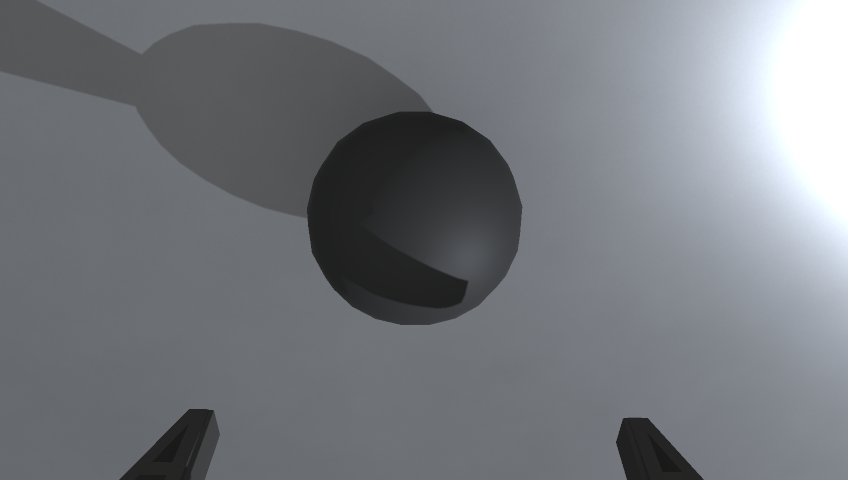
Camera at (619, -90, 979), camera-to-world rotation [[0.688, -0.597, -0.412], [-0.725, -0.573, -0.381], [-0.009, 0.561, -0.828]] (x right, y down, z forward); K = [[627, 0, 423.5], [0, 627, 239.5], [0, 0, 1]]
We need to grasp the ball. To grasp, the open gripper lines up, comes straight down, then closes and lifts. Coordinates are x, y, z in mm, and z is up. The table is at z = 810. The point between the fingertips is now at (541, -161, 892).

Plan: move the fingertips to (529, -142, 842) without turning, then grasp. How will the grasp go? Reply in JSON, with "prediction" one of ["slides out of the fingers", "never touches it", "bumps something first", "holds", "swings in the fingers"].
{"prediction": "bumps something first"}

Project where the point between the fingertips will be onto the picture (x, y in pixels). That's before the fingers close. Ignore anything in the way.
(341, 266)
